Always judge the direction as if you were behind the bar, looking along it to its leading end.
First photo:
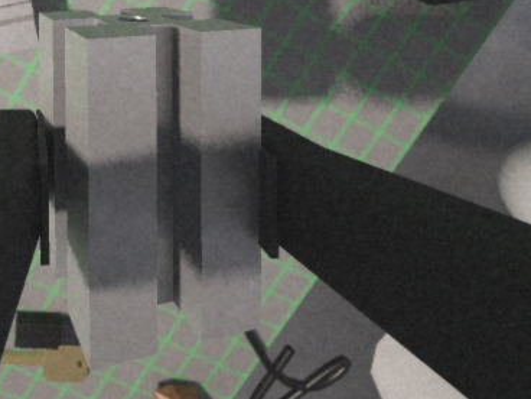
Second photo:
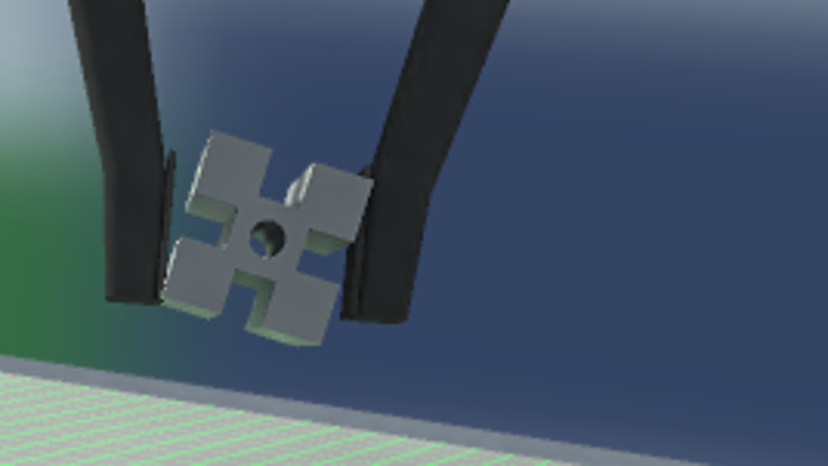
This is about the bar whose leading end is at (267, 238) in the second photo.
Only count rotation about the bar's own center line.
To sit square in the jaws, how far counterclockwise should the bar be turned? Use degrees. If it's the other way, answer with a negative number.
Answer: -12.3
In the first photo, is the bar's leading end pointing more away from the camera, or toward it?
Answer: Away
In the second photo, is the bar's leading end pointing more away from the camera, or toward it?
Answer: Toward
